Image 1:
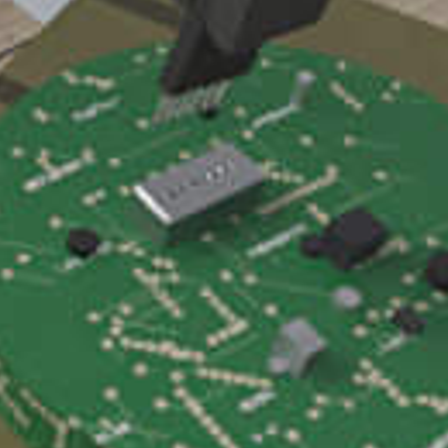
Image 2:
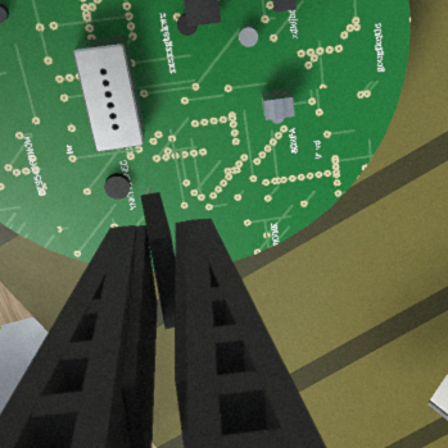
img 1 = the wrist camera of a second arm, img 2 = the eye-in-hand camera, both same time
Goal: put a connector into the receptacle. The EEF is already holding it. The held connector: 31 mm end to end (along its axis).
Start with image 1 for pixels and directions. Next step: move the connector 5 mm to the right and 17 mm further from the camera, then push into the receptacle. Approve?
Not yet. Tilt the connector's tail end 10 deg to the left, pivoting on its tip. Then make that move, and push it straight in.
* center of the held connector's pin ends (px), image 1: (186, 113)
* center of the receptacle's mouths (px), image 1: (201, 180)
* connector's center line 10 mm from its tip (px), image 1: (208, 66)
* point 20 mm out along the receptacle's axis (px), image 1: (222, 97)
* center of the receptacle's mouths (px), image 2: (109, 100)
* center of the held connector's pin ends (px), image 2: (154, 221)
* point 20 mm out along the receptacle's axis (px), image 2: (101, 131)
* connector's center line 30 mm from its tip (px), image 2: (167, 281)
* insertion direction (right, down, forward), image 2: [-0.14, -0.44, 0.89]
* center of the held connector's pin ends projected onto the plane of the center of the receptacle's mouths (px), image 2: (157, 163)
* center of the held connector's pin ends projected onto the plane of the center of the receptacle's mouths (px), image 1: (156, 239)
